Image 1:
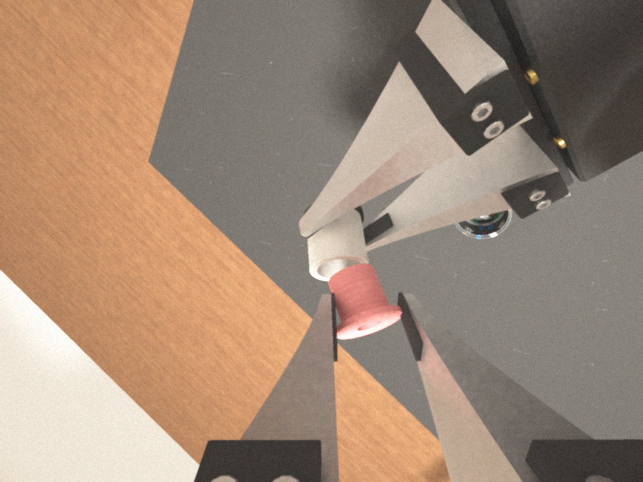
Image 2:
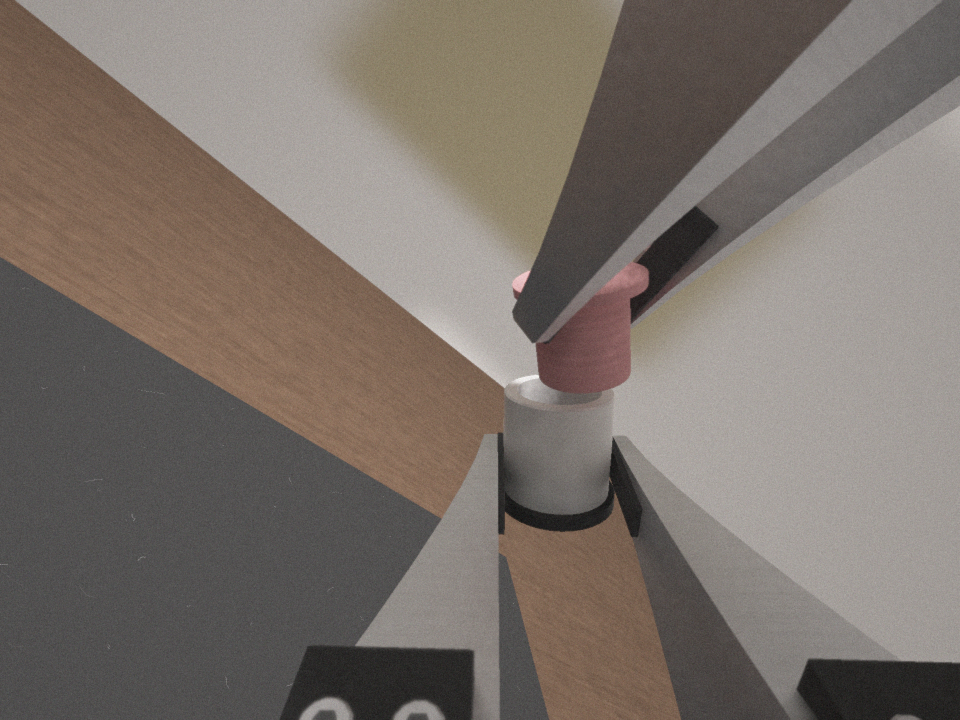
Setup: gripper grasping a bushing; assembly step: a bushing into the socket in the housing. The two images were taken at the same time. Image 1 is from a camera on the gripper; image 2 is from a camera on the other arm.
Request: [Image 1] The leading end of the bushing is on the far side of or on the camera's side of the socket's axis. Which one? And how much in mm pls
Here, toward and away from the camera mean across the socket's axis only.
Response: Camera's side, 8 mm

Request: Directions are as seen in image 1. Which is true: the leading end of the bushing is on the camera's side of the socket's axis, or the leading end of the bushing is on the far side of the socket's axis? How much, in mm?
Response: Camera's side, 8 mm

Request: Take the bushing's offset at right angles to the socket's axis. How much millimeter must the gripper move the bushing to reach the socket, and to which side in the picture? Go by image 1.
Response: 4 mm to the left
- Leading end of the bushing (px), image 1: [351, 276]
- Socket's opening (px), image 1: [339, 269]
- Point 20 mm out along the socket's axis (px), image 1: [344, 316]
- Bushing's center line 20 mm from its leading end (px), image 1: [369, 325]
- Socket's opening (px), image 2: [559, 389]
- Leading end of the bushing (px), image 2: [583, 371]
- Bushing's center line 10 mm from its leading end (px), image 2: [581, 326]
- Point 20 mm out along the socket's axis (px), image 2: [562, 302]
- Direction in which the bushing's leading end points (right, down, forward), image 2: [0.14, 0.90, 0.41]
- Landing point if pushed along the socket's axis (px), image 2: [581, 403]
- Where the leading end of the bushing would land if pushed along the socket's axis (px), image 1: [348, 259]
